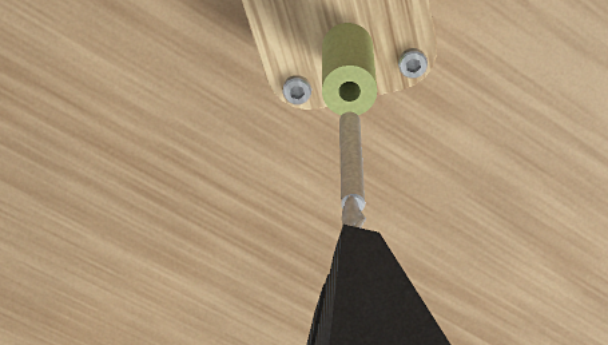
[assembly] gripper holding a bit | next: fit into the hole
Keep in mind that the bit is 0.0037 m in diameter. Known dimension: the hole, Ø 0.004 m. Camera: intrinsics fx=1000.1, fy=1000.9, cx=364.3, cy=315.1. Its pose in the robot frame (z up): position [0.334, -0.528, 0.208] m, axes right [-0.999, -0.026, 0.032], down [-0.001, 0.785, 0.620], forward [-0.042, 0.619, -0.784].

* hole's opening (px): [349, 91]
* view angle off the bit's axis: 27°
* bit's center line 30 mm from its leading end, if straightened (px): [353, 212]
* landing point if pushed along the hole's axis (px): [348, 95]
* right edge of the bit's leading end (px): [360, 119]
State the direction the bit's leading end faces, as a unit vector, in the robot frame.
[0.00, 0.00, -1.00]
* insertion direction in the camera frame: [-0.03, -0.62, 0.78]
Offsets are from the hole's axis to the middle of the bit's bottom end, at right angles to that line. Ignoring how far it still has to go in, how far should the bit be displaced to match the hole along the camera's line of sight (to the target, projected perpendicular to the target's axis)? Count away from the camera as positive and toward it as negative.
-0.8 mm
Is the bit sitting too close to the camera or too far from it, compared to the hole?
Too far
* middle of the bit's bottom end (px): [349, 120]
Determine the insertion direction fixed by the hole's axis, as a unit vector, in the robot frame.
[0.00, 0.00, -1.00]
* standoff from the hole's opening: 9.7 mm
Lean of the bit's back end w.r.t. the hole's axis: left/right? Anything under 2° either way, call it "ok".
ok
